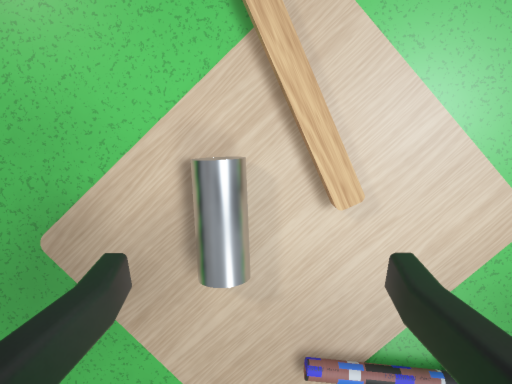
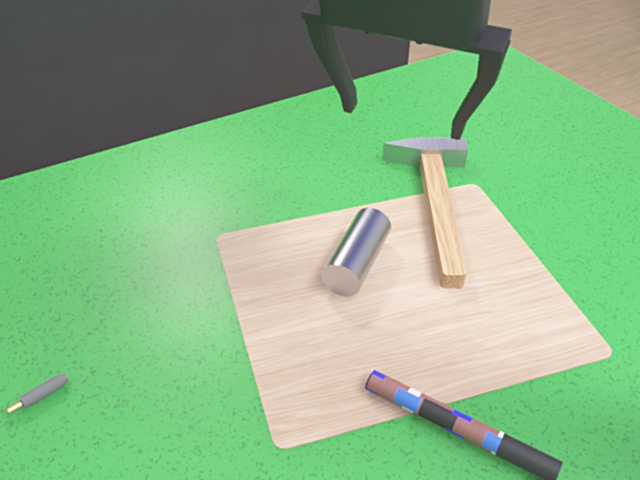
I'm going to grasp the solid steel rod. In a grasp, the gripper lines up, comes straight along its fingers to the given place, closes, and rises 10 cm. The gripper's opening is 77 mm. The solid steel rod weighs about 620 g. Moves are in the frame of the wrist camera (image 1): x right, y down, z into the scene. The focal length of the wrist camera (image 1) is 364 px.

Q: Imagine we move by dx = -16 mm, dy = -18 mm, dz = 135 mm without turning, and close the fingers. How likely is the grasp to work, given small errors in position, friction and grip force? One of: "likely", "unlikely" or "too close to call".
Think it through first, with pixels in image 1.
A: Open fingertips: [175, 200] and [290, 200]
Their height above the table: 14 mm
Way in: clear.
The fingers overlap it by 25 mm from their tips.
Width at the pads: 35 mm
Once gripped, the pads press on it head-on.
Weight: about 620 g
Center of mass: [221, 219]
The pads can hold that.
Answer: likely

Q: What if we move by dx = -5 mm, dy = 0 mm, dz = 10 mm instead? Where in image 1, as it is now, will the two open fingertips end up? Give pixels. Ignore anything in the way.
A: [124, 265] and [359, 264]

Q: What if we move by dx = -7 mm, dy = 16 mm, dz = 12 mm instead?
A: [120, 311] and [351, 311]

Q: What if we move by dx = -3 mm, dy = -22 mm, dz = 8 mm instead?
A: [130, 199] and [369, 198]

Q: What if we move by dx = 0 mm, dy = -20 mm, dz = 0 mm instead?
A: [129, 206] and [386, 205]

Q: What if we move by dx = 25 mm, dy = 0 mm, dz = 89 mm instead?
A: [231, 236] and [373, 235]

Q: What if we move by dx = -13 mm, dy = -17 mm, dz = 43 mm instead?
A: [133, 208] and [318, 207]

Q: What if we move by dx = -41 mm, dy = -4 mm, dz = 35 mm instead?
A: [58, 243] and [252, 242]

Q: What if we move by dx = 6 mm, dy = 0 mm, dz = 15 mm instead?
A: [163, 262] and [389, 262]
